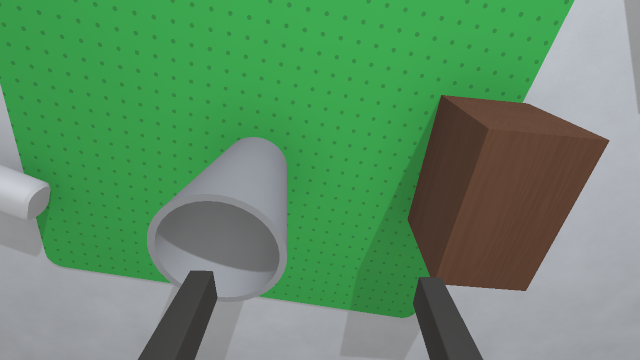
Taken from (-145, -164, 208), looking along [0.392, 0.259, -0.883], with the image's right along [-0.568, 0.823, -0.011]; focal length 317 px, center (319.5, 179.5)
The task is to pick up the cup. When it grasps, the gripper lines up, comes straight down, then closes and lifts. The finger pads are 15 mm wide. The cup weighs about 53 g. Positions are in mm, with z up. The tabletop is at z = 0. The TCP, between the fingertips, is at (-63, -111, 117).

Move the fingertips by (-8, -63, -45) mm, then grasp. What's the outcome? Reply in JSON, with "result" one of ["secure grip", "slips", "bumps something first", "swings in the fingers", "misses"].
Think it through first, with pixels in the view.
Open fingertips: (129, 143) and (301, 148)
Their height above the table: 71 mm
Way in: clear.
Between the pads: nothing. They close 5 mm to the side of it.
Answer: {"result": "misses"}

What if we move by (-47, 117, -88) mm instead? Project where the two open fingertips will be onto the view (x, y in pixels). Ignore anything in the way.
(440, 218) and (557, 221)

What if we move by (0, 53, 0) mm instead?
(323, 335) and (503, 340)
